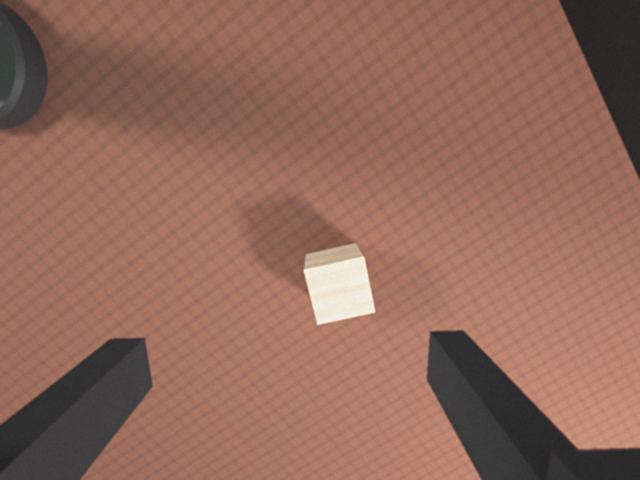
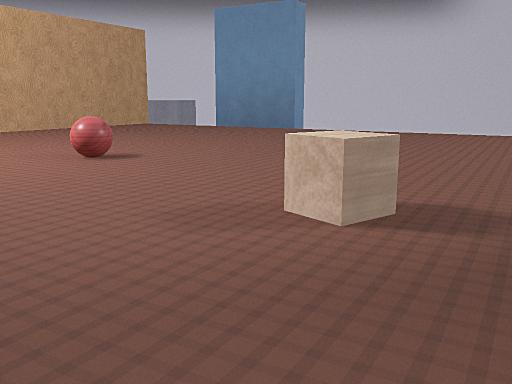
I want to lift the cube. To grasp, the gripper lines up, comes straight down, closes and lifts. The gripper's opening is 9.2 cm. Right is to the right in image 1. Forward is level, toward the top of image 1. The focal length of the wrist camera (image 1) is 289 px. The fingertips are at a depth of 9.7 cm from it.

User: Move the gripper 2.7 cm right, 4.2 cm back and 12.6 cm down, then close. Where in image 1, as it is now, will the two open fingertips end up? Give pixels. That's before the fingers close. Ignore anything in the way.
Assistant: [280, 308] and [396, 305]

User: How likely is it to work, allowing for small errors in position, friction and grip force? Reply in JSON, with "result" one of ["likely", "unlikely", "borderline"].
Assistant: {"result": "likely"}

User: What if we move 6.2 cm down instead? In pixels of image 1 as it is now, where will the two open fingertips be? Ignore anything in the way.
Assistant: [215, 289] and [383, 285]

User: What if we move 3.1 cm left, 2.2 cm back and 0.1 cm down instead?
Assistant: [71, 415] and [332, 408]
